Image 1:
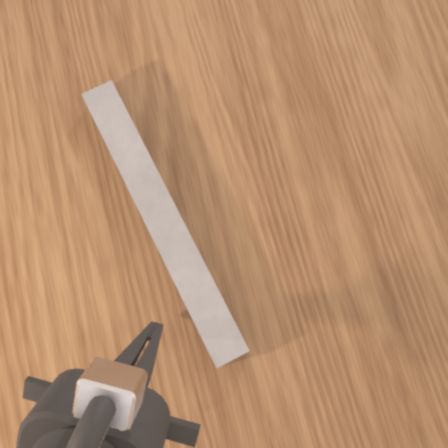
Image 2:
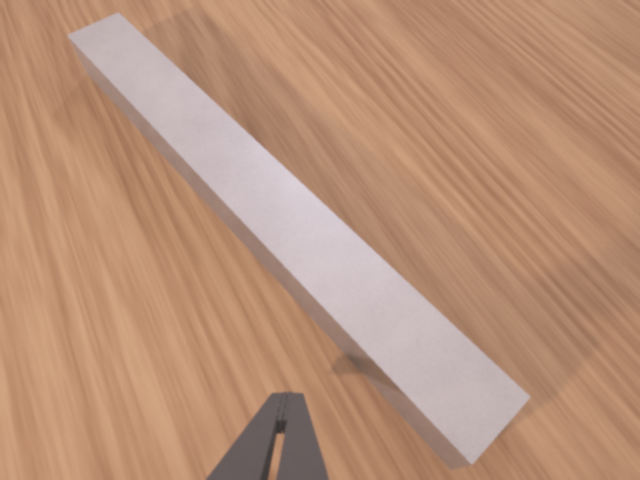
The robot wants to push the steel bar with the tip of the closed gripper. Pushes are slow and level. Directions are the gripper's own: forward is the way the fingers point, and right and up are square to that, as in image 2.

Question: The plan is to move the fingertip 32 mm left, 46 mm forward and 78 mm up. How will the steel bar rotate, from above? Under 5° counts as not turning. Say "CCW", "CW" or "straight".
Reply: straight

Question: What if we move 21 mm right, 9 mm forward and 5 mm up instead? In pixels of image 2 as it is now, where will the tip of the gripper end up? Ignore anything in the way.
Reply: (348, 376)
